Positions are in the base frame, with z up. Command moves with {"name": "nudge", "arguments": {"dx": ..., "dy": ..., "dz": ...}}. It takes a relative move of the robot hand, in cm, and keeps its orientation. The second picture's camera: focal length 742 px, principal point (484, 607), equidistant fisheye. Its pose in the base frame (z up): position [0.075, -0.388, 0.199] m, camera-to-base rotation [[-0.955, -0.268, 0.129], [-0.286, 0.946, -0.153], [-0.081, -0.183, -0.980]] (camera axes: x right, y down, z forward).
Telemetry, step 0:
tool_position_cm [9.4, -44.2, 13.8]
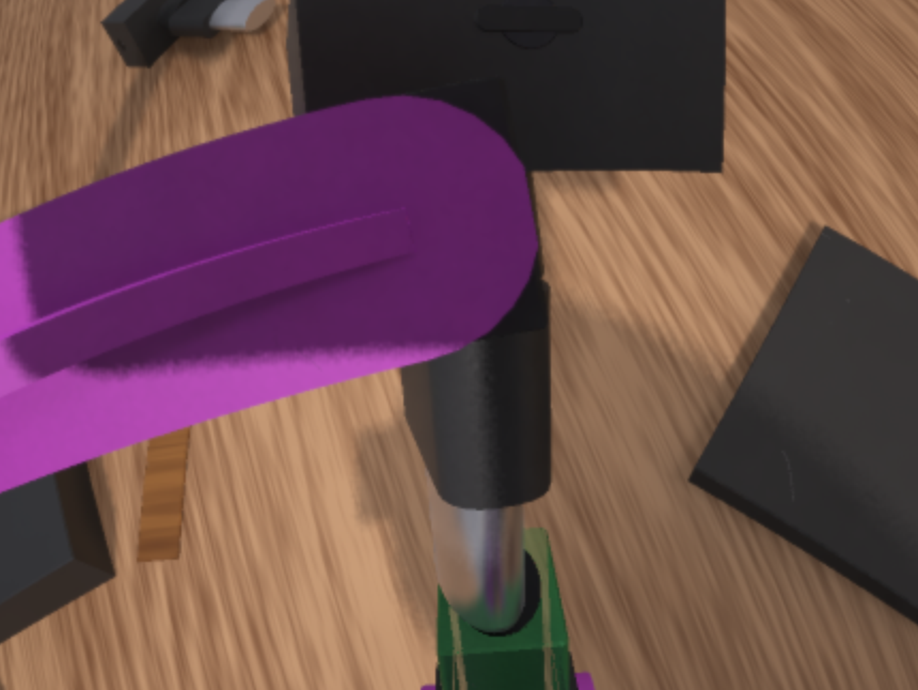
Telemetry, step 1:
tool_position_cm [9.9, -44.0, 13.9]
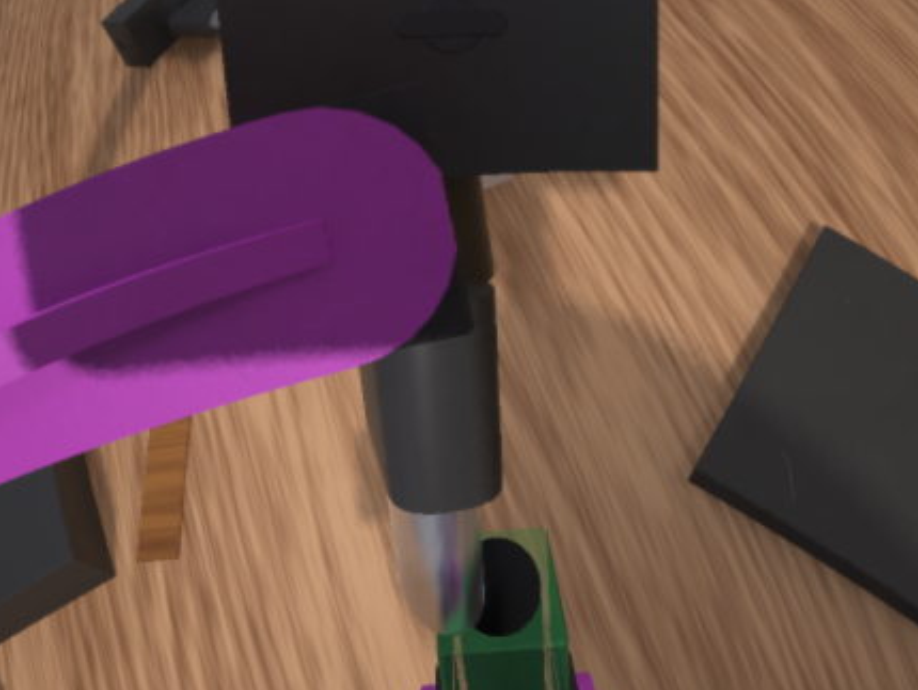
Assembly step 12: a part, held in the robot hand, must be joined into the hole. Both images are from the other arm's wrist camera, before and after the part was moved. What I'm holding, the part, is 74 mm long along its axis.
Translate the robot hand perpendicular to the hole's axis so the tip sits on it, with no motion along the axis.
{"name": "nudge", "arguments": {"dx": -0.7, "dy": -0.3, "dz": -0.1}}
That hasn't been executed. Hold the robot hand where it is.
{"name": "nudge", "arguments": {"dx": 0.0, "dy": 0.0, "dz": 0.0}}
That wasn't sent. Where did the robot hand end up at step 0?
[9.4, -44.2, 13.8]
